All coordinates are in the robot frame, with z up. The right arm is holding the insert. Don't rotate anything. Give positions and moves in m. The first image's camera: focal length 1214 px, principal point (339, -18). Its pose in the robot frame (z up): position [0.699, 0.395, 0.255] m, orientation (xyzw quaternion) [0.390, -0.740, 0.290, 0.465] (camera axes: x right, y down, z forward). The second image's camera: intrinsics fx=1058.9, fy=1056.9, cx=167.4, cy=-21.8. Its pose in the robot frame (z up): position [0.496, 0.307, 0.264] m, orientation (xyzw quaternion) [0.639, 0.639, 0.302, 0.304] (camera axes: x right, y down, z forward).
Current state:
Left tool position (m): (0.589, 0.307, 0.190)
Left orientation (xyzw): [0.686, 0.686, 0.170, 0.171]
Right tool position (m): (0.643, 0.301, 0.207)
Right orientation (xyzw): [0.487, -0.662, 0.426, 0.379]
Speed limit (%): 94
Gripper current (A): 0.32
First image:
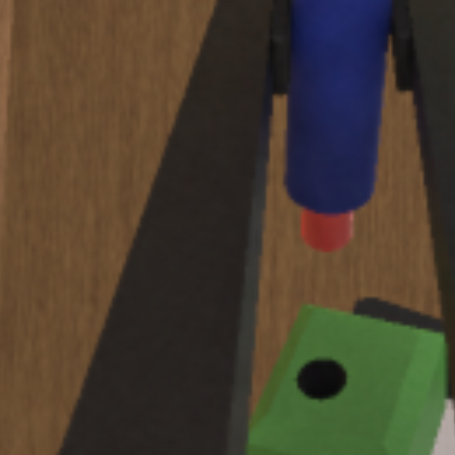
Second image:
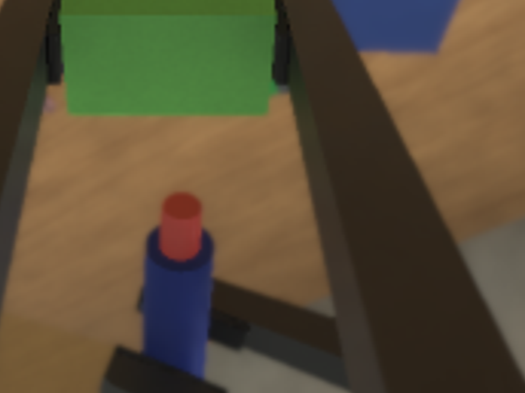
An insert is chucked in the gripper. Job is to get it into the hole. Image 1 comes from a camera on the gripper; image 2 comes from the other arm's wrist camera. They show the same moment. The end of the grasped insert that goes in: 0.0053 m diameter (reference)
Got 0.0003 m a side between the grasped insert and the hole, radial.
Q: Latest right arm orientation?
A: [0.487, -0.662, 0.426, 0.379]

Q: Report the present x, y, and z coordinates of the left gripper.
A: (0.589, 0.307, 0.190)

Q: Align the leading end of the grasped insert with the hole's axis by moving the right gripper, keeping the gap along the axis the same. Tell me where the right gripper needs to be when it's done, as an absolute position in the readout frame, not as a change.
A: (0.643, 0.301, 0.205)

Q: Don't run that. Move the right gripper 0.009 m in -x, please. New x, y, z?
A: (0.634, 0.301, 0.207)
